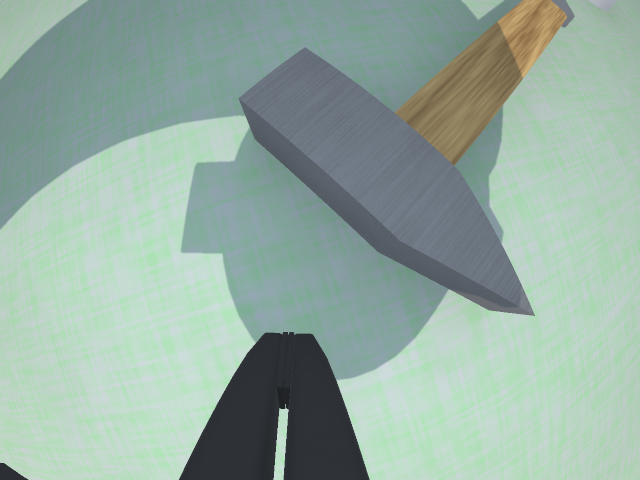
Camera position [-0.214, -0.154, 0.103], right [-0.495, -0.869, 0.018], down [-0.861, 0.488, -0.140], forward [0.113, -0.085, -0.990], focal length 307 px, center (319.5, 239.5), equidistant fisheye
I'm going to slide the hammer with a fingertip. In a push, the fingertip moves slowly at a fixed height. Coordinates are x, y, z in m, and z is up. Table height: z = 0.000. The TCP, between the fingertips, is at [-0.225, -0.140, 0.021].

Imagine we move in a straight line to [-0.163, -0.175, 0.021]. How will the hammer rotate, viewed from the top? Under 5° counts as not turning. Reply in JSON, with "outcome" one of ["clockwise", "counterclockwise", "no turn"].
{"outcome": "clockwise"}

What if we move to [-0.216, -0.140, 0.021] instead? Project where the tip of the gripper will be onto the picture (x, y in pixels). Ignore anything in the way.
[273, 316]

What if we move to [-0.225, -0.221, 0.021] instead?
[511, 204]

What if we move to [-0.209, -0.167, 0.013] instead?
[347, 247]

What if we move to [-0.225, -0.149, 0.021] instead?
[318, 328]
